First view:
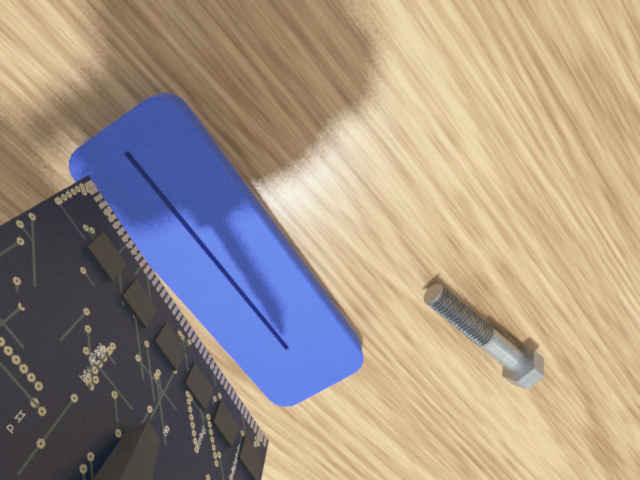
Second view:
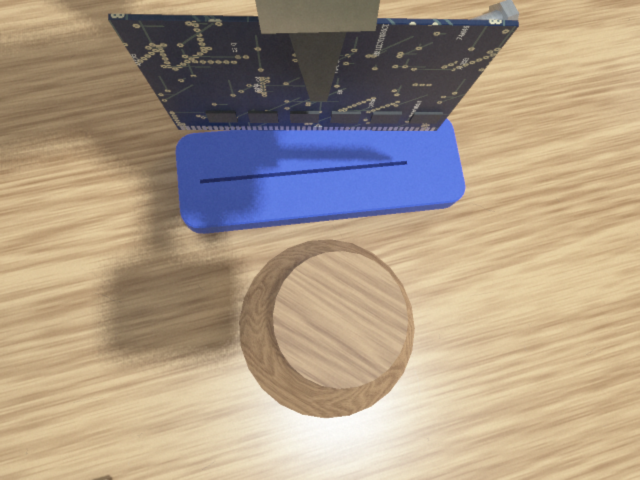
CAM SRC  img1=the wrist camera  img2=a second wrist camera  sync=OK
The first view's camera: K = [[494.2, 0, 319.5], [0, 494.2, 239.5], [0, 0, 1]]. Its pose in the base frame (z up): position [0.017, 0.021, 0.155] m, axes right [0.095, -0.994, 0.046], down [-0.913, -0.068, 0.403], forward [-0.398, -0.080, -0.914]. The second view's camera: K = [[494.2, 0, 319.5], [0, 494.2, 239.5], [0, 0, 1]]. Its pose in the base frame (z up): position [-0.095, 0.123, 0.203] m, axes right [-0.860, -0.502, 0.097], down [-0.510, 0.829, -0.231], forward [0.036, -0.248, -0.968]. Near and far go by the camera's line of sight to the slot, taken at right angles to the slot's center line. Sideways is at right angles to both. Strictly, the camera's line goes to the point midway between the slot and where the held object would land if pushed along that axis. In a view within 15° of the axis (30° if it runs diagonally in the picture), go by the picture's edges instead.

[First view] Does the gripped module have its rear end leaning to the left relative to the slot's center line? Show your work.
Leading end at (186, 323)
30 mm back along its center line: (147, 396)
If it were straight, that would be at (160, 397)
The difference has a component of 12.8 px to the left
At about 4.48 px/mm, that's 12.8 / 4.48 = 2.9 mm
Its rear end leans asin(2.9 / 30) = 6° that way, so its leading end points to the right
=> yes
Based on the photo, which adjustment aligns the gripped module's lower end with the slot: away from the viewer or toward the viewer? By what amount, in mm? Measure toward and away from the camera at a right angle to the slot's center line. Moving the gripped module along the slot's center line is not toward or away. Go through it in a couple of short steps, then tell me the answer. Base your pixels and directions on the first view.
The first view: leading end at (186, 323), slot at (214, 260)
The second view: leading end at (309, 128), slot at (306, 171)
Let g be the gap along the axis, d the offset away from the first view's camera, and s the offset to the right in the first view
s ≈ -1.6 mm
In the first view it looks 19.6 mm out along the axis: 0.46 g + 0.89 d + 0.01 s = 19.6
In the second view it looks 15.9 mm out along the axis: 0.37 g - 0.56 d + 0.74 s = 15.9
Solving: g = 44.6 mm, d = -1.0 mm
=> 1.0 mm away
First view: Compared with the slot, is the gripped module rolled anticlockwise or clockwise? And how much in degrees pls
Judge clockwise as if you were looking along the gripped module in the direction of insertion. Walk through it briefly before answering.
Across its leading end, its midline runs from (92, 184) to (263, 435)
Matched to the slot, that would run from (76, 193) to (276, 430)
So it's rolled about 6° clockwise
=> 6° clockwise
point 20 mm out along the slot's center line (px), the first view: (205, 286)
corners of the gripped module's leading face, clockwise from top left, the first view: (89, 185), (94, 183), (265, 435), (260, 436)
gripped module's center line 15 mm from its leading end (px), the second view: (310, 112)
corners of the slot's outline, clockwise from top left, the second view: (204, 179), (402, 161), (403, 164), (204, 183)
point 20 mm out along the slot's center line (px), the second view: (309, 154)
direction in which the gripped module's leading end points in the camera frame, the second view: [-0.05, 0.14, 0.99]
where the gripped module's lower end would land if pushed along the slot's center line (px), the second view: (301, 172)
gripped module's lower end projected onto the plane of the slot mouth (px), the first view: (211, 256)
